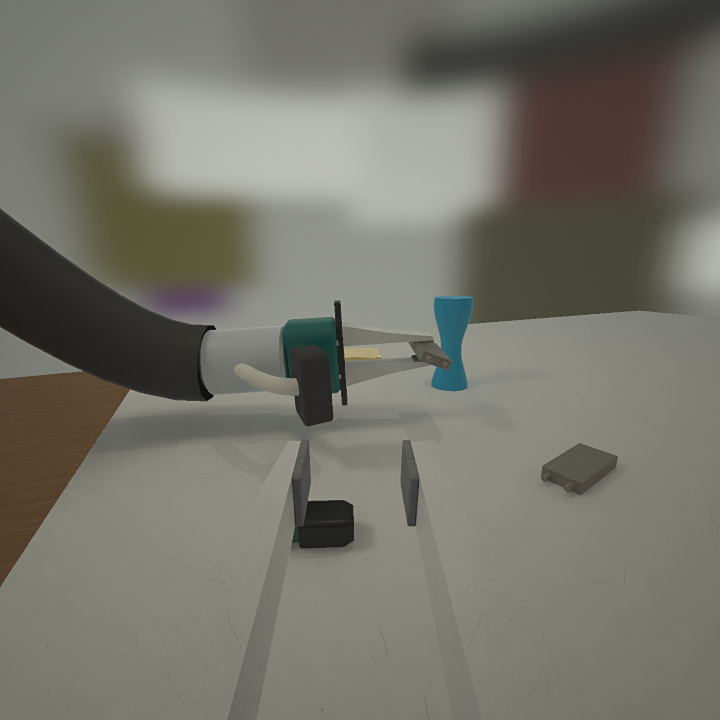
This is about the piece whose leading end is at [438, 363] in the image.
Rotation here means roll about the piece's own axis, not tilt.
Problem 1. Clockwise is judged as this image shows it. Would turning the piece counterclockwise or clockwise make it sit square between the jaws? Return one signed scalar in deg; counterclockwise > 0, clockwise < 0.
24
